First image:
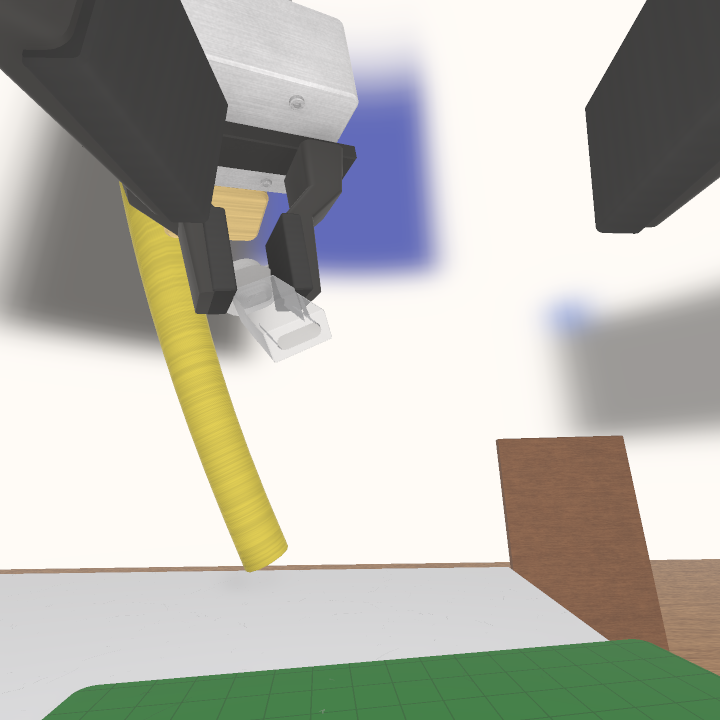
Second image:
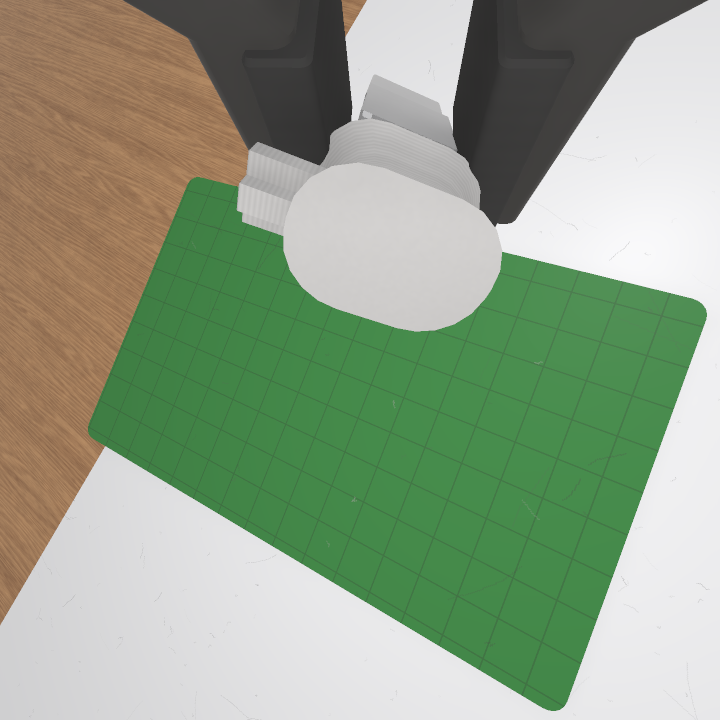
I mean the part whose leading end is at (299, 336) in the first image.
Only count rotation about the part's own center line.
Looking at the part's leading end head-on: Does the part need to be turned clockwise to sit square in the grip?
yes

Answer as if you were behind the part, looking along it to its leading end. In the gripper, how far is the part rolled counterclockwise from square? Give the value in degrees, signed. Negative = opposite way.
-19

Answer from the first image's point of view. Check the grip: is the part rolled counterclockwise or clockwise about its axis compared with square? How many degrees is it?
counterclockwise, 19°

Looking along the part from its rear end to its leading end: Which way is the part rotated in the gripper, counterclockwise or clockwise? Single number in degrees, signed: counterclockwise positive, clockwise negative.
-19
